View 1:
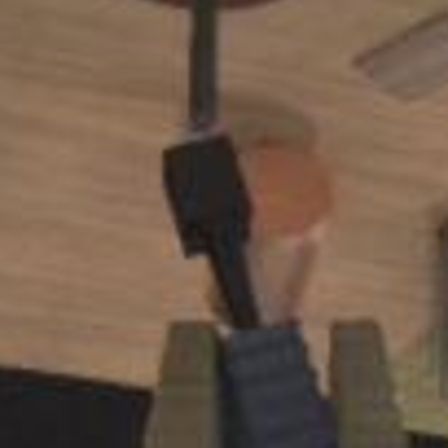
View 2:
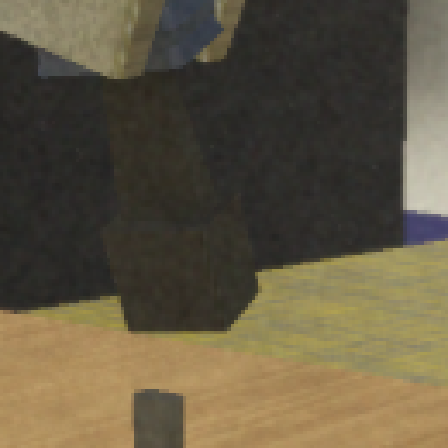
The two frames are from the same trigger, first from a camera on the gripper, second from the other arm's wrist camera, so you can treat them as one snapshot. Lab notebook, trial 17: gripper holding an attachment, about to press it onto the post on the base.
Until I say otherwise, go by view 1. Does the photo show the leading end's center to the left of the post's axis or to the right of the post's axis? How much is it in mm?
Left, 1 mm
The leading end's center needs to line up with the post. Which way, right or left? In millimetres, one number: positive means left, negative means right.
-1
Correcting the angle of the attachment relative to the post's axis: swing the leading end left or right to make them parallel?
Right
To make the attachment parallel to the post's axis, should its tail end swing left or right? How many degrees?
Left, 17 degrees
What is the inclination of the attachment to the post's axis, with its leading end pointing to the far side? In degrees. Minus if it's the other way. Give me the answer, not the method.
-5
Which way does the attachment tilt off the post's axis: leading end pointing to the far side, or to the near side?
Near side
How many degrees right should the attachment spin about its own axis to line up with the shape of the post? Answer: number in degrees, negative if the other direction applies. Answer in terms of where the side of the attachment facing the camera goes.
15
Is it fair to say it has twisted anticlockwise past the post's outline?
Yes
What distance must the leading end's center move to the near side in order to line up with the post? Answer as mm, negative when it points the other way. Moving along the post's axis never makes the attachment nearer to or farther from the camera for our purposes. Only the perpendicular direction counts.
-5
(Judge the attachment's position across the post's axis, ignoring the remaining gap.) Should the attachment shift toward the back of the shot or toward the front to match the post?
Toward the back
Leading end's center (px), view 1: (195, 160)
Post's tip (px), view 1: (202, 123)
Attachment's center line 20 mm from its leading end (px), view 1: (230, 271)
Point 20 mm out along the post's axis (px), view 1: (200, 226)
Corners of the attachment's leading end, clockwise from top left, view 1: (161, 147), (229, 131), (226, 173), (163, 188)
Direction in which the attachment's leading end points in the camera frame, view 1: [-0.29, -0.92, 0.25]
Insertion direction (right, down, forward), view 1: [0.00, -0.94, 0.35]
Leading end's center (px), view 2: (194, 312)
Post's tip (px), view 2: (158, 395)
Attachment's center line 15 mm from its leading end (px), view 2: (166, 198)
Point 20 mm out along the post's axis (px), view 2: (154, 234)
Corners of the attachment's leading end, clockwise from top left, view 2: (163, 291), (263, 291), (227, 334), (125, 333)
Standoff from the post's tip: 11 mm
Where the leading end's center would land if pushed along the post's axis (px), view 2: (196, 397)
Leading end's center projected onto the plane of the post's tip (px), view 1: (196, 106)
